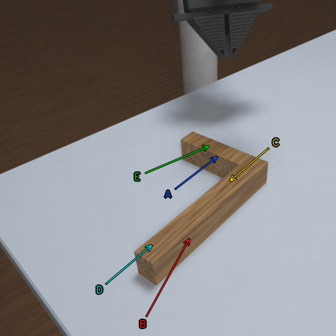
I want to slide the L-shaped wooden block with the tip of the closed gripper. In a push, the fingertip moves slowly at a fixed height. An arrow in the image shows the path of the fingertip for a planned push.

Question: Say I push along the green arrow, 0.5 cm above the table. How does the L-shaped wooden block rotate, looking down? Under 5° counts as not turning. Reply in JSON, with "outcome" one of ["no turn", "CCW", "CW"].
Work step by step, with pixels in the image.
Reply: The push goes from (145, 172) to (208, 146).
In the image, it goes mostly right.
The center of mass is at (211, 192). Projected to the push's height, it's at (211, 198).
The push's line passes above the center of mass.
Pushing right, above the center of mass, turns it clockwise.
Answer: {"outcome": "CW"}
